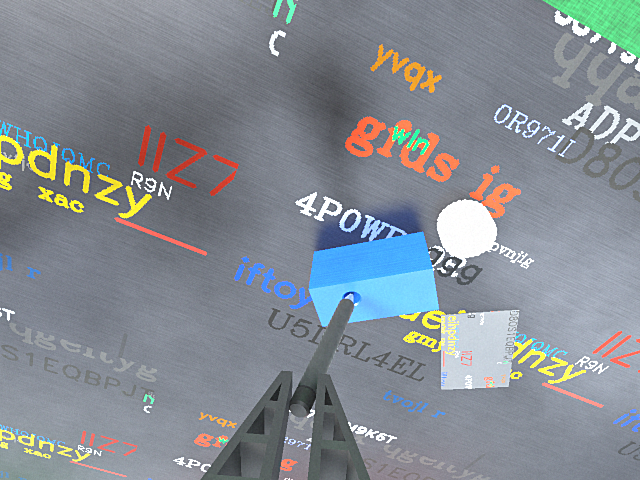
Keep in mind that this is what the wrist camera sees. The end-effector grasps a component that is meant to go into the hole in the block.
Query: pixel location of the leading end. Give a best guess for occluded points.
[352, 292]
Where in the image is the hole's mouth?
[351, 298]
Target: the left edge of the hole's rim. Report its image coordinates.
[343, 298]
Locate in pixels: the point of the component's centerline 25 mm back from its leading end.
[341, 316]
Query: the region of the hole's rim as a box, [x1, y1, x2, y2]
[343, 292, 360, 305]
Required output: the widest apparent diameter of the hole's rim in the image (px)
17
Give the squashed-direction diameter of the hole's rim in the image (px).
13
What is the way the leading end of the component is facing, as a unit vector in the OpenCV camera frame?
[0.29, -0.39, 0.87]
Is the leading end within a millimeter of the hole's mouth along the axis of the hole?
yes
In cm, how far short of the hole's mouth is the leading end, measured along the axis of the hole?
0.03 cm
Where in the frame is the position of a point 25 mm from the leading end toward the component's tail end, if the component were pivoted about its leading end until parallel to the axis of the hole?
[352, 323]
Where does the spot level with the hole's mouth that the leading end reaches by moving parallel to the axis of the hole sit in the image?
[352, 292]
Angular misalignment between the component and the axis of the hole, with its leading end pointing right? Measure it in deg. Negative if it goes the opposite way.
13.1
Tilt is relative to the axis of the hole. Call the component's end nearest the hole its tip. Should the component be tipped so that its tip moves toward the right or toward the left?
Its tip should move toward the left.
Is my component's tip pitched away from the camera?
Yes.
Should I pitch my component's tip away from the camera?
No.
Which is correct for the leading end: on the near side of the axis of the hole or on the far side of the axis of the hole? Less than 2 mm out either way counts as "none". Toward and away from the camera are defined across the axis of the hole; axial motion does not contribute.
near side
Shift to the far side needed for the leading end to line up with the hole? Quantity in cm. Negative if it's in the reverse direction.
0.50
